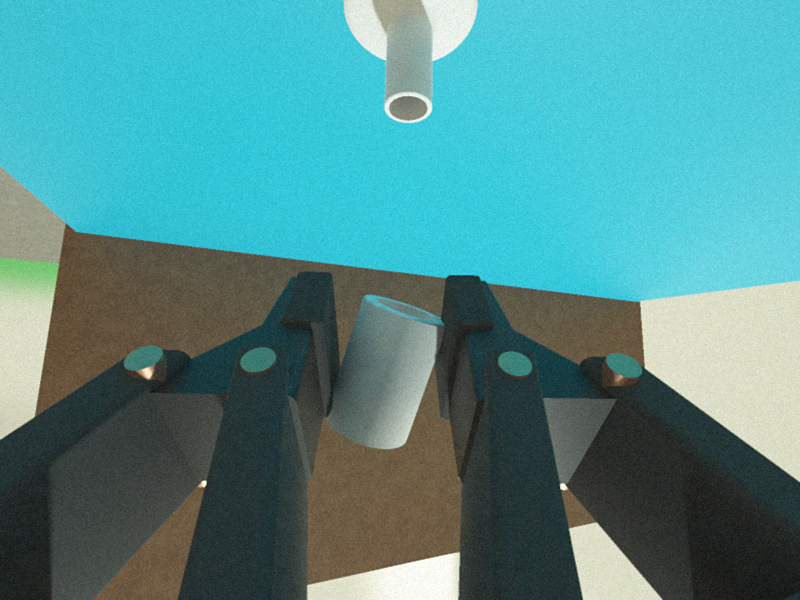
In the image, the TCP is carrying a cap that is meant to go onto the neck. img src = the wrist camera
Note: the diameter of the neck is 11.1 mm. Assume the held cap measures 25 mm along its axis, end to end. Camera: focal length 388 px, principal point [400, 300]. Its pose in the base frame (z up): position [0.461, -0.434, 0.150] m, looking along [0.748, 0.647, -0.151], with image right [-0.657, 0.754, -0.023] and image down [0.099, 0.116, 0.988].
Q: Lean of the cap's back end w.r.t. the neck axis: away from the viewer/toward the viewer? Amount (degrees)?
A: away, 15°
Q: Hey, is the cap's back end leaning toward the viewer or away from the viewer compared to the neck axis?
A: away
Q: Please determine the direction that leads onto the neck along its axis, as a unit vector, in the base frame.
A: [0.00, 0.00, -1.00]
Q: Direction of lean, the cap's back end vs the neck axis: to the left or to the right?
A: left
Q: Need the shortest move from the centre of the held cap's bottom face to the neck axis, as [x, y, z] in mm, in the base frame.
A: [4.0, 3.0, 0.0]
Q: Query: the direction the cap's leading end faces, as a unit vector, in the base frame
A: [-0.39, 0.06, -0.92]
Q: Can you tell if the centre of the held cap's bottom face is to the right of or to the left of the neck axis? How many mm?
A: right, 0.4 mm
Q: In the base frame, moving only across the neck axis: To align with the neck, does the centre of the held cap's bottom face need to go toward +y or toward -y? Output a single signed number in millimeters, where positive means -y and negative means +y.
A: -3.0
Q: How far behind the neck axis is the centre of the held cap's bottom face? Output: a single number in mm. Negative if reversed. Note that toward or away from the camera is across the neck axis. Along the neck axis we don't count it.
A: -5.0
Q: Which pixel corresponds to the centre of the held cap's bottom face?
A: [406, 309]
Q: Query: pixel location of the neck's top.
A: [408, 108]
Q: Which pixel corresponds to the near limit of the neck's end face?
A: [408, 92]
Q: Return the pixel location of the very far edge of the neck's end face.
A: [407, 123]
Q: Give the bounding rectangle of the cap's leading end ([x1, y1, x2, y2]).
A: [364, 294, 447, 325]
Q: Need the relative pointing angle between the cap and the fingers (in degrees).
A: 61°
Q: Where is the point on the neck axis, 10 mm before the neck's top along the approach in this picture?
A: [407, 148]
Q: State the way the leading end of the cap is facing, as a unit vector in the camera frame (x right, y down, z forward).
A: [0.32, -0.94, -0.11]
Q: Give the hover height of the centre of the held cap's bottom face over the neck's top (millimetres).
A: 47.5 mm
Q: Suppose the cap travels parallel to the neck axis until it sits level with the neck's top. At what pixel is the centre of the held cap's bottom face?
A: [410, 94]
